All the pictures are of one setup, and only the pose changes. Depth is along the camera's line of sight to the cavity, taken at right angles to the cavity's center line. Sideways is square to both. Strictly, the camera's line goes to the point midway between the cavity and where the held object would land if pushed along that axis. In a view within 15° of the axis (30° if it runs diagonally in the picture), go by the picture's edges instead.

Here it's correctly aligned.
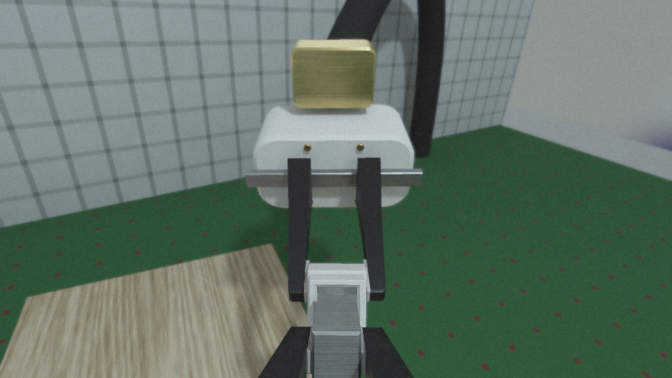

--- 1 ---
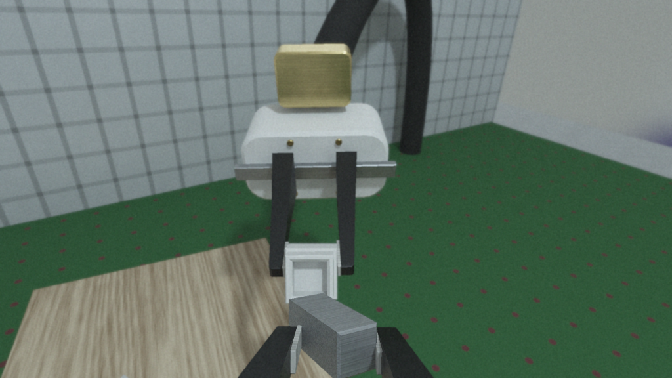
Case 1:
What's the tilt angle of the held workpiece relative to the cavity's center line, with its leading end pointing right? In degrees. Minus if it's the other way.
-30
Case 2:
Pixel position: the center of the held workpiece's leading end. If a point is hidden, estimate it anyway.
(305, 314)
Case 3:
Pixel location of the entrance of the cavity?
(309, 279)
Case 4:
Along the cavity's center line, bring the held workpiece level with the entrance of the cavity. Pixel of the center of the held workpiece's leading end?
(310, 291)
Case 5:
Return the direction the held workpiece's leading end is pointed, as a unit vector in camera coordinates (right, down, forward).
[-0.51, -0.02, 0.86]

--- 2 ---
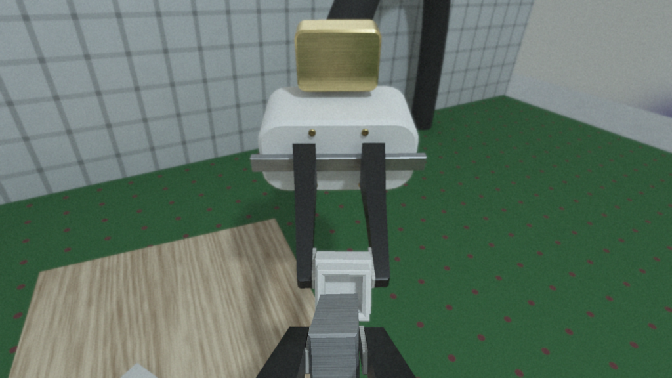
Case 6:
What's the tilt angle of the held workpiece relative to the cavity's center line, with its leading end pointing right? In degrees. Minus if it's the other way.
3
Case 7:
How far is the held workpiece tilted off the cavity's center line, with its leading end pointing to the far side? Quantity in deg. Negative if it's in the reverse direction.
4
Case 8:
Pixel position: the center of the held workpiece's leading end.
(339, 311)
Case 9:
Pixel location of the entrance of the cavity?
(343, 296)
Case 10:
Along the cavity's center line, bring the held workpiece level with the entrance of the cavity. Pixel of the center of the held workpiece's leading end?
(339, 298)
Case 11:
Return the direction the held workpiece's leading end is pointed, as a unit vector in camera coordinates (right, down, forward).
[0.06, -0.04, 1.00]

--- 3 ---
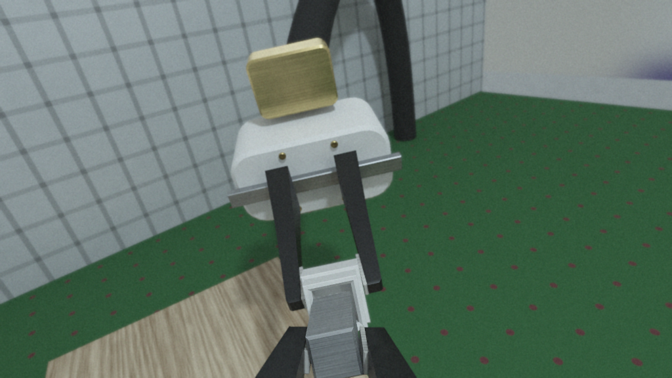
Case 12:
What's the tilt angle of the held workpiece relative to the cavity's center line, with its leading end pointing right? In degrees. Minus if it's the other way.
0
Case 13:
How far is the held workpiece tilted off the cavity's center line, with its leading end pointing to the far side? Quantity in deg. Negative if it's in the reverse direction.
0
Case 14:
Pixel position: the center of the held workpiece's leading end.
(335, 312)
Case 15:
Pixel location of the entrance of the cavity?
(335, 307)
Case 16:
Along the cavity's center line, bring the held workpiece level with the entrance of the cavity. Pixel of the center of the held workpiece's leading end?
(335, 308)
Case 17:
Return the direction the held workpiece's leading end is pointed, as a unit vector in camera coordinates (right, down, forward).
[0.01, -0.02, 1.00]

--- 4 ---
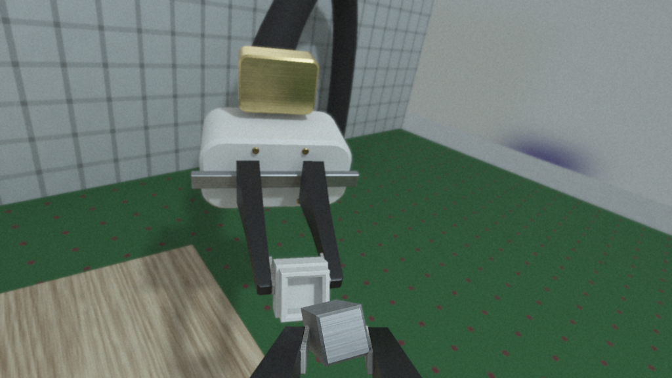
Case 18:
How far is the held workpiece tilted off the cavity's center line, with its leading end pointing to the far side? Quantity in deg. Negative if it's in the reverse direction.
15
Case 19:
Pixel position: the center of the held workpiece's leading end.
(321, 322)
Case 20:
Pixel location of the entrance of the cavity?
(305, 296)
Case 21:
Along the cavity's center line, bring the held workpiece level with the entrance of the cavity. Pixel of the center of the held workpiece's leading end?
(309, 300)
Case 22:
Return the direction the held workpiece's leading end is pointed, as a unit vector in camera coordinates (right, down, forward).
[-0.22, 0.25, 0.94]

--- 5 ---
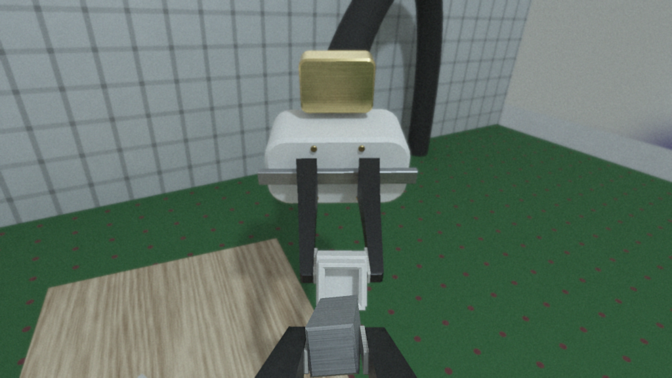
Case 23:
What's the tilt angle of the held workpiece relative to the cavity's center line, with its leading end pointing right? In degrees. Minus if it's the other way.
5
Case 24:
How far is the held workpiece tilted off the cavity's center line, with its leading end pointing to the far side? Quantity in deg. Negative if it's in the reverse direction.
4
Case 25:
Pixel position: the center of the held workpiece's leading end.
(341, 314)
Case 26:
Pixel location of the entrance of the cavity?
(341, 287)
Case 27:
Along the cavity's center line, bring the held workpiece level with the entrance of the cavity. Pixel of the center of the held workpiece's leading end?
(340, 290)
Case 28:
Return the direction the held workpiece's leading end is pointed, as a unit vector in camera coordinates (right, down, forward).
[0.09, 0.05, 0.99]

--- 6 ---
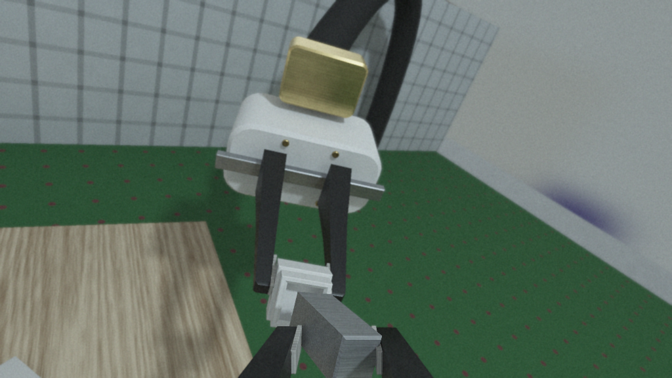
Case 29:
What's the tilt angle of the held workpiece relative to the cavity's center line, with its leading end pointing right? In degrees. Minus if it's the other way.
-16
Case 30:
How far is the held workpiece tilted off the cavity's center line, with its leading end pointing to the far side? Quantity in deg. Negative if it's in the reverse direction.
-8
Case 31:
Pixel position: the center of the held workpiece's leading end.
(309, 310)
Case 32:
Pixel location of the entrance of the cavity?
(302, 305)
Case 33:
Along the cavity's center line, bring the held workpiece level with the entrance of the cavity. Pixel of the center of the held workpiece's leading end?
(304, 295)
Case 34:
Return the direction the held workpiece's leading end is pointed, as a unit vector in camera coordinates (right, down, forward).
[-0.47, -0.12, 0.87]

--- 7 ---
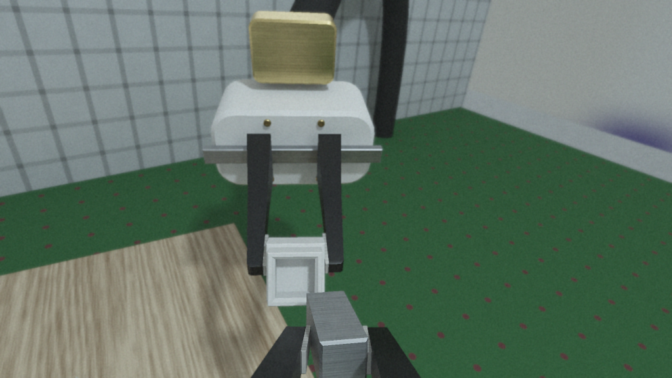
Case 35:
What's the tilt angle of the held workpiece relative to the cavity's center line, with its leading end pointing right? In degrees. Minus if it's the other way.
-6
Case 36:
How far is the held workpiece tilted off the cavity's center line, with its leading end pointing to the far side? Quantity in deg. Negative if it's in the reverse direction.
-3
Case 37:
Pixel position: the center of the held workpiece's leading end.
(324, 308)
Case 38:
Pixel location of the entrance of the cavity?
(295, 279)
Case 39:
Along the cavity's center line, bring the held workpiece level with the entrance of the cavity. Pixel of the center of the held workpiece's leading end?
(323, 299)
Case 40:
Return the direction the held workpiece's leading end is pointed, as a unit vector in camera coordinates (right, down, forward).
[-0.19, -0.12, 0.98]
